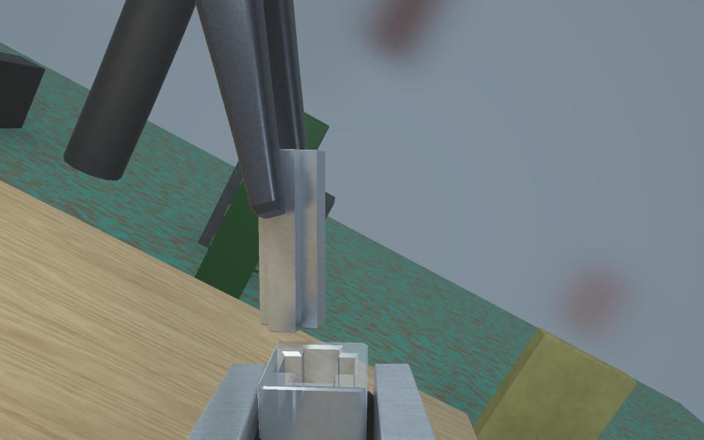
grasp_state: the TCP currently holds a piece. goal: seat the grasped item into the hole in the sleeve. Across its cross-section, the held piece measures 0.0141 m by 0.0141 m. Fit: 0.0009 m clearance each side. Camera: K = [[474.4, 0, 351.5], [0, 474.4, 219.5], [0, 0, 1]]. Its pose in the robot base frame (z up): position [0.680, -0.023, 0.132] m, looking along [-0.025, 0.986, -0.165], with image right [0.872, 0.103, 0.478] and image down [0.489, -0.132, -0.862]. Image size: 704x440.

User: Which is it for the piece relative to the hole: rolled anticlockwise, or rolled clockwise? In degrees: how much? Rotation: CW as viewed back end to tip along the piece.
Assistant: clockwise, 10°
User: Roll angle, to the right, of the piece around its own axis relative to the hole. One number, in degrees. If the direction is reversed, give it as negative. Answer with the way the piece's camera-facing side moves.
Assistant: -10
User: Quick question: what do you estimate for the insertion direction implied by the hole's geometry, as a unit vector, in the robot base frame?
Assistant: [0.47, 0.04, -0.88]
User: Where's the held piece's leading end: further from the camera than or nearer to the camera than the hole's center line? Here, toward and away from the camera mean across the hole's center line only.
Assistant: further
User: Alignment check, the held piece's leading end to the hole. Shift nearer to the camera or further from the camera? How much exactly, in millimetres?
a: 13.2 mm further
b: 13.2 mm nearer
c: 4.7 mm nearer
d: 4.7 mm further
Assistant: b
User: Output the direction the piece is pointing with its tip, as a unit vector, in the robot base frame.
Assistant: [0.48, -0.02, -0.88]
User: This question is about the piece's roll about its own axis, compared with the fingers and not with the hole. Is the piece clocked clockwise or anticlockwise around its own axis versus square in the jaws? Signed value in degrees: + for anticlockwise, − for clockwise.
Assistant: -2
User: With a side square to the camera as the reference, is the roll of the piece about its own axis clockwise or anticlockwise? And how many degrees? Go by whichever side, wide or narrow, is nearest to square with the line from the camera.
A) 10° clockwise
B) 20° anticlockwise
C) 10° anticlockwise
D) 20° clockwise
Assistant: D
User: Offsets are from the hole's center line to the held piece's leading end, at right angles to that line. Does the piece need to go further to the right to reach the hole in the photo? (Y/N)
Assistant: Y
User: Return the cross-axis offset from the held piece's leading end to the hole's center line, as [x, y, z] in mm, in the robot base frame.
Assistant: [7.3, -11.8, 3.3]
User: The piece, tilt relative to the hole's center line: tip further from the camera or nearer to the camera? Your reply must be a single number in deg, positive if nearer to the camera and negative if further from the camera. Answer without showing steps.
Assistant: 4
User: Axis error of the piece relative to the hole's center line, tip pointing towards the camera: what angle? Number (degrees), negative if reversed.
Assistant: 4
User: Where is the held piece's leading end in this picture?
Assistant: x=293, y=323
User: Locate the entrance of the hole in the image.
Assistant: x=317, y=362
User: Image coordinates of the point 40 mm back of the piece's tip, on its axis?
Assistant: x=291, y=154
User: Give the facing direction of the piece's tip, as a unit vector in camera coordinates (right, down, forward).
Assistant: [-0.01, 0.99, 0.11]
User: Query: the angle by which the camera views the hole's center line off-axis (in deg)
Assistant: 63°
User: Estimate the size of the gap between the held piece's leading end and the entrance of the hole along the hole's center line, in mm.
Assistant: 3.7 mm
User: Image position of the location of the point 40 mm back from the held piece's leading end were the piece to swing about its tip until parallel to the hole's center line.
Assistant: x=289, y=155
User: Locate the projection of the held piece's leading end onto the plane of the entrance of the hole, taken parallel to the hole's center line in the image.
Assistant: x=293, y=337
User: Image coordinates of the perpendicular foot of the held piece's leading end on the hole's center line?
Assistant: x=317, y=346
